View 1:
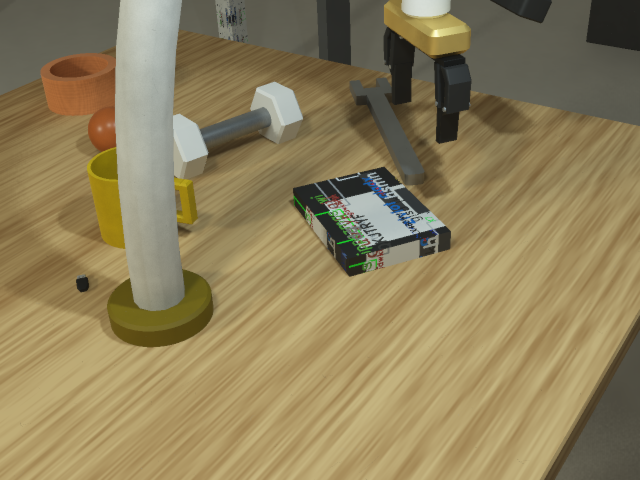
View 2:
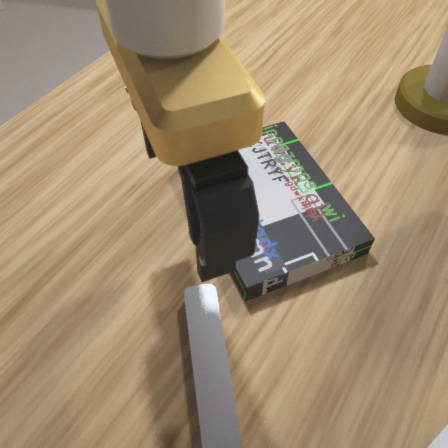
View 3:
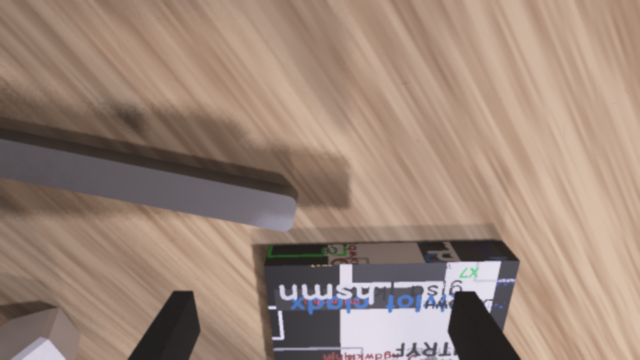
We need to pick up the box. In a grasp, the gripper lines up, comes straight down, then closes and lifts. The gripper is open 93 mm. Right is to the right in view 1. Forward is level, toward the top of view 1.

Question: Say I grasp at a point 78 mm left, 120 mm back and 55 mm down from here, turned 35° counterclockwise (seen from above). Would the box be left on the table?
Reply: Yes
